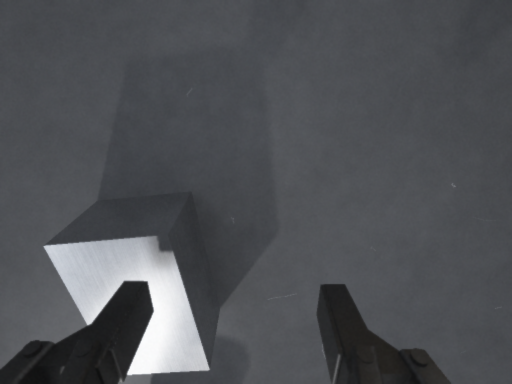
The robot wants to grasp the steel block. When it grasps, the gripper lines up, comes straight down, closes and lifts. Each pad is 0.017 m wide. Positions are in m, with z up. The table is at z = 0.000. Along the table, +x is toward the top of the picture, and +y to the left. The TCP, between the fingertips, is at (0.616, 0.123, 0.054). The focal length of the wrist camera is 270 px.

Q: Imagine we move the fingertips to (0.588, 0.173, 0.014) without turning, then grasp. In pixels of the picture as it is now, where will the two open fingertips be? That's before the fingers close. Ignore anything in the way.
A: (100, 276) and (214, 278)

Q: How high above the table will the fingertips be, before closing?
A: 0.014 m

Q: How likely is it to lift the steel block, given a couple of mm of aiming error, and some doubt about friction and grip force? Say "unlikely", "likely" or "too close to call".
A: too close to call

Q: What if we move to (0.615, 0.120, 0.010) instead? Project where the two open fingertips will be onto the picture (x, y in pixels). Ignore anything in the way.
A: (186, 235) and (308, 237)

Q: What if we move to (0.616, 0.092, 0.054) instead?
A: (229, 297) and (397, 300)

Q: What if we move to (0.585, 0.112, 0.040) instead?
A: (195, 321) and (330, 324)
